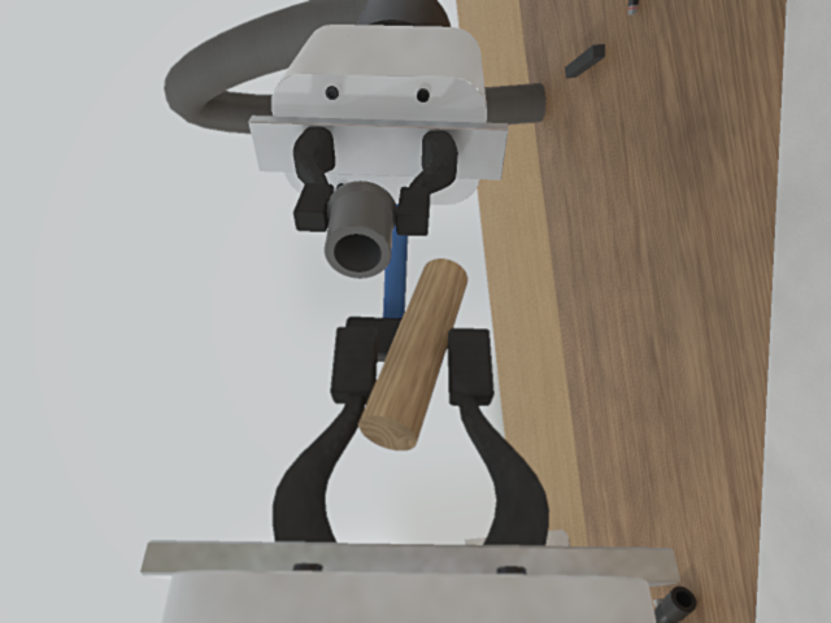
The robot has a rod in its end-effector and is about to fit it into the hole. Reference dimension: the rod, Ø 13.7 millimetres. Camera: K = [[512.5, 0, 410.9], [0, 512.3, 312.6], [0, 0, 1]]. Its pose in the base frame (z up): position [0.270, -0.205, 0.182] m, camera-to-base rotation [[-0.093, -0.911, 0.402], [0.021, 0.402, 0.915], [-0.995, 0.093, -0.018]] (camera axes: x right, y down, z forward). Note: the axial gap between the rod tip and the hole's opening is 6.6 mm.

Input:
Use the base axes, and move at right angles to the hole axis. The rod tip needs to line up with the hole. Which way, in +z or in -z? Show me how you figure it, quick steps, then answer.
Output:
Move right ≈ -25.7 mm, along [-0.10, 0.05, -0.99]
Move away from the camera ≈ -2.7 mm, along [-0.38, 0.92, 0.08]
z: -25.7 × -0.99 + -2.7 × 0.08 = 25.2 mm
Final answer: +z
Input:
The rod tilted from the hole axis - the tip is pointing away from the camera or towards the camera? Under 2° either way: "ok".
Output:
Towards
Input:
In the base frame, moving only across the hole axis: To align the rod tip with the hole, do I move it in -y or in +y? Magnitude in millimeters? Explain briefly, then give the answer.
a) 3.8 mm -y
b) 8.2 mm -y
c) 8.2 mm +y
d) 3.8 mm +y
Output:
Move right ≈ -25.7 mm, along [-0.10, 0.05, -0.99]
Move away from the camera ≈ -2.7 mm, along [-0.38, 0.92, 0.08]
y: -25.7 × 0.05 + -2.7 × 0.92 = -3.8 mm
Final answer: a
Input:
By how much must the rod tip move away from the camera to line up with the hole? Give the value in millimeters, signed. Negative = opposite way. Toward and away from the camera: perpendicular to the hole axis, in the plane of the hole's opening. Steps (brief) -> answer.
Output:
Tip at (445, 276), hole at (357, 253)
Gap along the axis ≈ 6.6 mm
Pushed straight in, it lands at (444, 262)
Its miss has a component of 7.3 px away from the camera
Scale that way ≈ 2.68 px/mm
Offset = 7.3 / 2.68 = 2.7 mm
Final answer: -2.7
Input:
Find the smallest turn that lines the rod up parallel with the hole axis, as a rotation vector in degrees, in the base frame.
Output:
[7, -15, 2]
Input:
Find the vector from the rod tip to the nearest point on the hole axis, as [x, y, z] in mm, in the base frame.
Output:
[3.6, -3.7, 25.4]
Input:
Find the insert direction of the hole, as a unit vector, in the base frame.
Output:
[0.92, 0.39, -0.07]
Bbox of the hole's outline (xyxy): [333, 234, 381, 272]
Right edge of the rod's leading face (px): (468, 281)
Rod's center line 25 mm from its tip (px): (422, 339)
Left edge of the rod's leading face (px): (422, 271)
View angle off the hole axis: 37°
